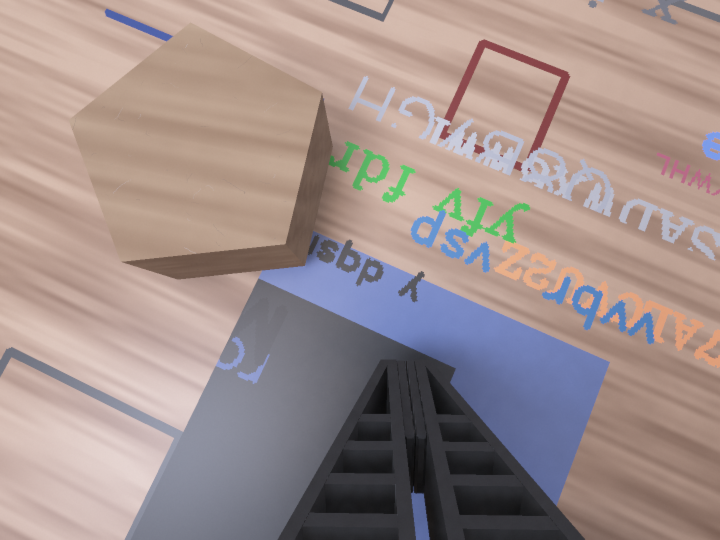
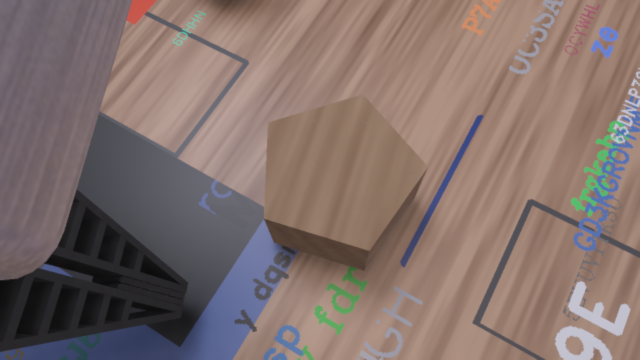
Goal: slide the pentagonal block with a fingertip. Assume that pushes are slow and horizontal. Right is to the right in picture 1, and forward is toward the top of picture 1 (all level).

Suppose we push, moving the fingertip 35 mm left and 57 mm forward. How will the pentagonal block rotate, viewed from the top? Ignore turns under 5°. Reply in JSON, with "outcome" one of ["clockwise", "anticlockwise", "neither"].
{"outcome": "anticlockwise"}
